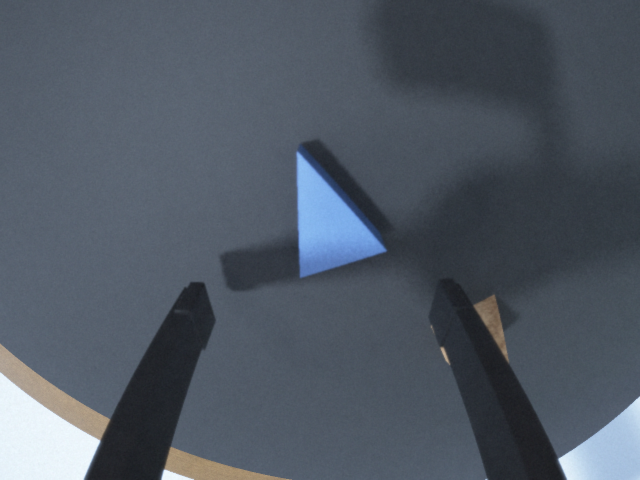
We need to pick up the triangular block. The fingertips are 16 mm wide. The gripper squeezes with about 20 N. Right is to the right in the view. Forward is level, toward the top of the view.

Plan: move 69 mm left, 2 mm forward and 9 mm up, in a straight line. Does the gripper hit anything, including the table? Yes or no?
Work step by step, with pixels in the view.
Path of the gripper's tip: (321, 303) to (132, 308)
Height above the table: 17 mm to 26 mm
Nothing is in the way.
Answer: No
